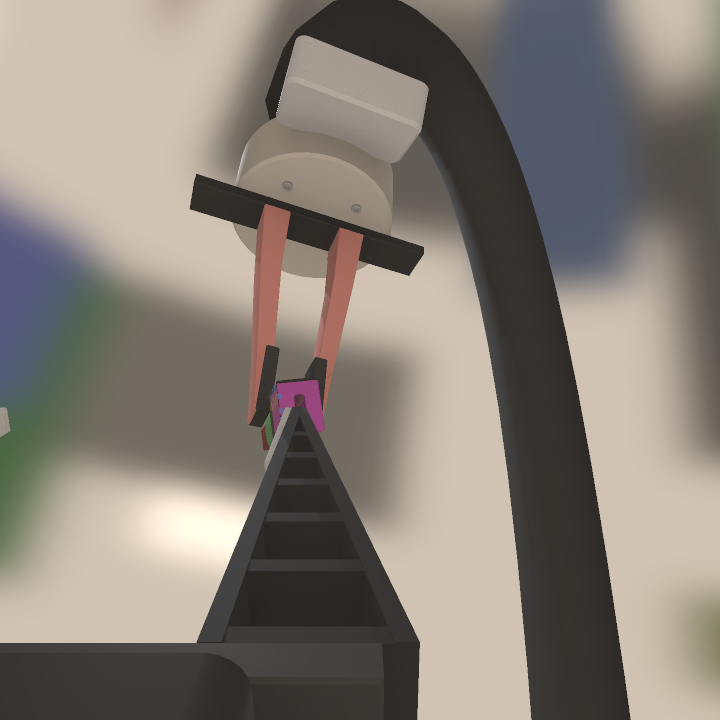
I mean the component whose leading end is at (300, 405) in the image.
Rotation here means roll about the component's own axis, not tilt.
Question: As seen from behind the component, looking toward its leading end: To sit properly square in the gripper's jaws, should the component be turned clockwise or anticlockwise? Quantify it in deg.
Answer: 18° anticlockwise
